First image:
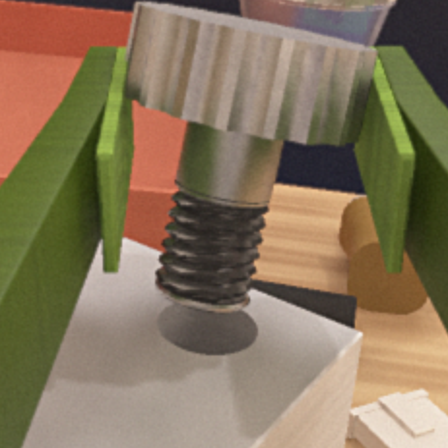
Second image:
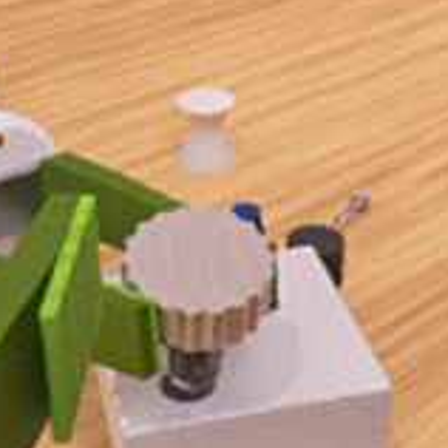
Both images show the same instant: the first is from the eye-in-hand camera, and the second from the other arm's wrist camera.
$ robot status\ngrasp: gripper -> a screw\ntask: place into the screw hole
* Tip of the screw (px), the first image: (201, 294)
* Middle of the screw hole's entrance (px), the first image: (207, 325)
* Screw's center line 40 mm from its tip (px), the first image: (251, 52)
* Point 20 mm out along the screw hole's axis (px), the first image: (220, 213)
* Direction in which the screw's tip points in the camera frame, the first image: [-0.20, 0.98, 0.10]
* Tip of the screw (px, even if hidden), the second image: (193, 368)
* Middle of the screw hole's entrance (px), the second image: (187, 383)
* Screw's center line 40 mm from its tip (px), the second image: (198, 269)
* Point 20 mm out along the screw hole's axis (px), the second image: (186, 327)
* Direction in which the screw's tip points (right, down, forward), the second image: [-0.08, 0.73, 0.68]
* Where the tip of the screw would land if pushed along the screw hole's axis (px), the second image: (193, 381)
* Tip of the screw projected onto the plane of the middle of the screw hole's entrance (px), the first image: (198, 322)
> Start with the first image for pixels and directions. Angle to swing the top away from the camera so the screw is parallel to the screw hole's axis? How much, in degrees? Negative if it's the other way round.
-10.6
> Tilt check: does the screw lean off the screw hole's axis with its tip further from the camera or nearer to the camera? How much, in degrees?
Nearer, 10.6 degrees
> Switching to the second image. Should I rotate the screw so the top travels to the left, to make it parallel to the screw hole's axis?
Yes
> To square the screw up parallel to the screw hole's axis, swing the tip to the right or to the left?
Right
